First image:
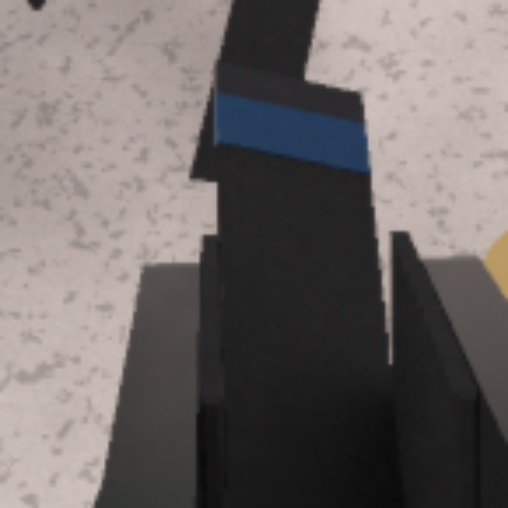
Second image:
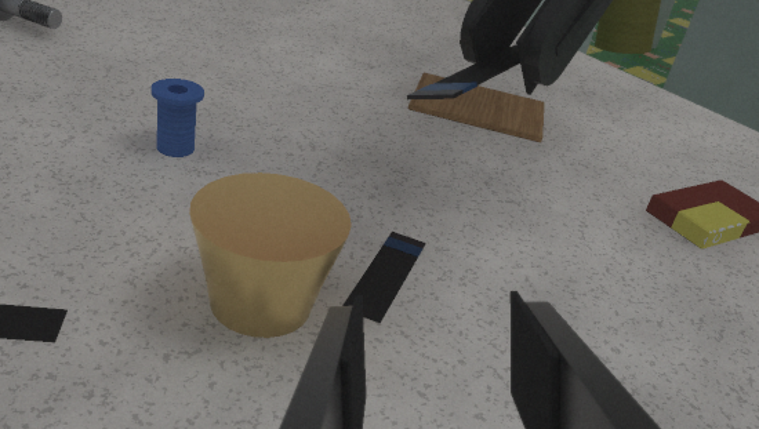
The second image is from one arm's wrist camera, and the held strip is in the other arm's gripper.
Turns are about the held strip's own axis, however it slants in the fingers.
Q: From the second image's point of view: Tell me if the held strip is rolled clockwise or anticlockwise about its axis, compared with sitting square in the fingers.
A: anticlockwise

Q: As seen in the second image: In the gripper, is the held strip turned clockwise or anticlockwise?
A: anticlockwise

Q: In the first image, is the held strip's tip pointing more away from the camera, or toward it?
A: away

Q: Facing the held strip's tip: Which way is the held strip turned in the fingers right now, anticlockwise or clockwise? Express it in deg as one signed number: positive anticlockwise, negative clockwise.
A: 18

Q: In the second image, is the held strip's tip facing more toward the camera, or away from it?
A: toward
